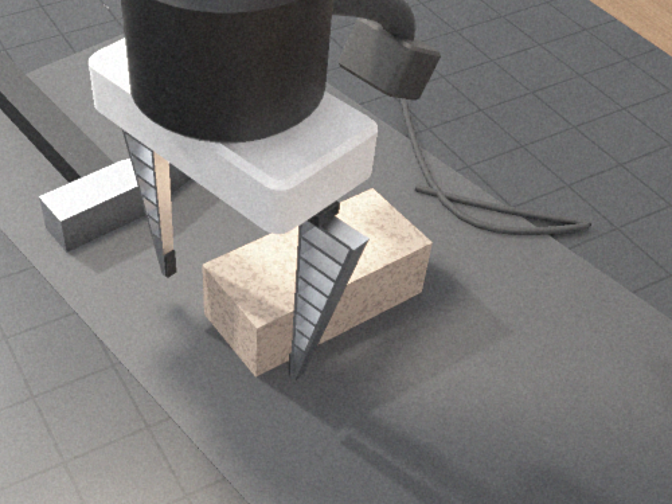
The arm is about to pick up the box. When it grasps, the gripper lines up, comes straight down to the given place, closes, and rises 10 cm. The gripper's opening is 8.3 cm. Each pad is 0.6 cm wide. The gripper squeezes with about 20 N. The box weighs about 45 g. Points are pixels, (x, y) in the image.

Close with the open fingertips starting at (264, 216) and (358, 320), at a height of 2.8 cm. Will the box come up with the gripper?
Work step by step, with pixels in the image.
Way in: clear.
The fingers overlap it by 0.8 cm from their tips.
Width at the pads: 4.7 cm
Once gripped, the pads press on it head-on.
Weight: about 45 g
Center of mass: (316, 278), 0.4 cm horizontally from the middle of where it's gripped
The pads can hold that.
Answer: Yes
